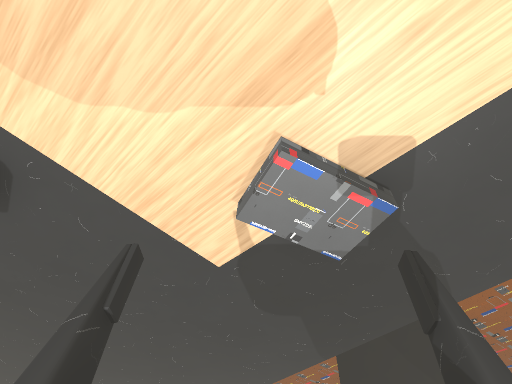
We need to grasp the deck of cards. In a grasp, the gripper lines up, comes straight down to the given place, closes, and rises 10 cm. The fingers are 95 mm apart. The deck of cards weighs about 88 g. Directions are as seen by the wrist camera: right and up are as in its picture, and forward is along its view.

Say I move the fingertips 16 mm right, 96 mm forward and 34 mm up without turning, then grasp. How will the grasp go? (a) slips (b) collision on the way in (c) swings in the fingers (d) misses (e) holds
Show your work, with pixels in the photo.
Open fingertips: [216, 174] and [356, 176]
Their height above the table: 8 mm
Way in: a finger hits the deck of cards at [359, 188].
Answer: b
